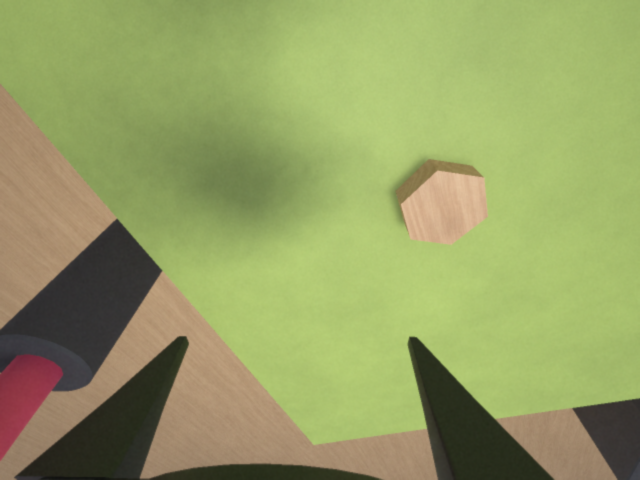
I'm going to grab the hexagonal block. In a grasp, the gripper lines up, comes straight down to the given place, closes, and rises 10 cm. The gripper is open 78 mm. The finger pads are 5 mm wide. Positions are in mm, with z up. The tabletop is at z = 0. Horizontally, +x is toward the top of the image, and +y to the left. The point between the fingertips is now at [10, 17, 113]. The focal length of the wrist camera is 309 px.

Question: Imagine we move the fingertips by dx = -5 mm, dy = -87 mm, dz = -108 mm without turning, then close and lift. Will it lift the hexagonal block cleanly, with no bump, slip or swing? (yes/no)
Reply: yes

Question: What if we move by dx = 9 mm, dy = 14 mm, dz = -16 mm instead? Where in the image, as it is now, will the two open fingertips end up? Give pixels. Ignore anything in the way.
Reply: [159, 287] and [364, 287]

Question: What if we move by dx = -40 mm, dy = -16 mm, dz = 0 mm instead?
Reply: [247, 397] and [430, 399]
